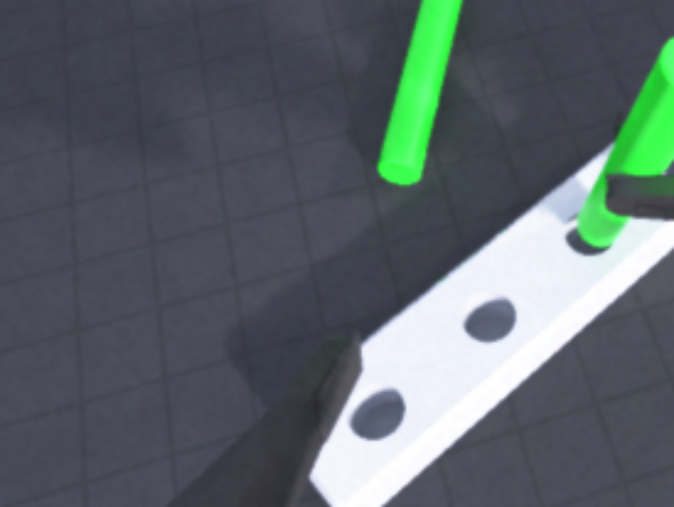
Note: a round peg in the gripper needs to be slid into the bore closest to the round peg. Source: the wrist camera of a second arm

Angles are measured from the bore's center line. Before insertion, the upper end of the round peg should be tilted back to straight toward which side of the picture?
Left
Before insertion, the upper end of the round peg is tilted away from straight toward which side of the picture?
Right
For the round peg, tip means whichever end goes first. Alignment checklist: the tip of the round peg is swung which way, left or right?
left
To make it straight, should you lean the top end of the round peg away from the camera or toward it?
away
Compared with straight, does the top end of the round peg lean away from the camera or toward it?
toward
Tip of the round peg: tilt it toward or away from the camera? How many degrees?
Toward, 6°
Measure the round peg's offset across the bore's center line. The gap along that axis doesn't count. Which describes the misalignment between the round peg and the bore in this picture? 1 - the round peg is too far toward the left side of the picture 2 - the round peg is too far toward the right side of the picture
2
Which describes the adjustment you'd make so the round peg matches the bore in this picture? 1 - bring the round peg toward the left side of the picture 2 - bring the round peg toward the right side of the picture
1
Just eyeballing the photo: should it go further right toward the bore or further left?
It should go further left.
